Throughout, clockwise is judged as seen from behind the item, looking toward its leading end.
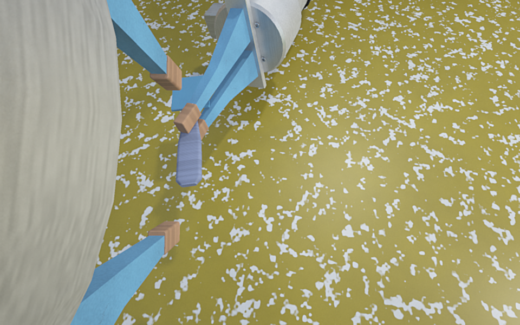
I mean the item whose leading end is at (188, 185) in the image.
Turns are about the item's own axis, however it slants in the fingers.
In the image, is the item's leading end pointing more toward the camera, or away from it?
toward
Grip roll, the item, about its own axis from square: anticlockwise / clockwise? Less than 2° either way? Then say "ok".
anticlockwise
